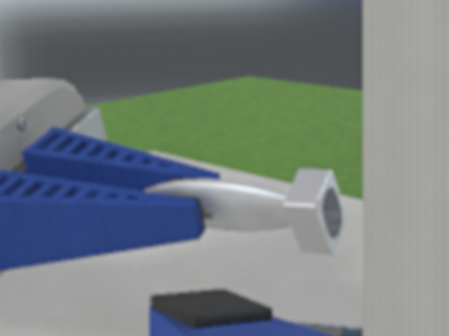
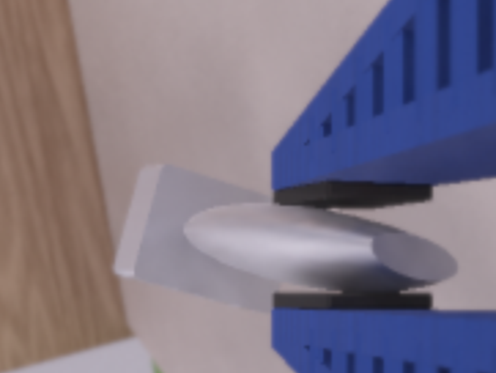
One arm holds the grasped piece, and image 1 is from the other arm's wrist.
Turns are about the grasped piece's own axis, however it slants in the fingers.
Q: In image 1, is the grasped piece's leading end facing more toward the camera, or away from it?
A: toward

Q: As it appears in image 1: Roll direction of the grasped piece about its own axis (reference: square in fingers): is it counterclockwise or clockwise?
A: counterclockwise
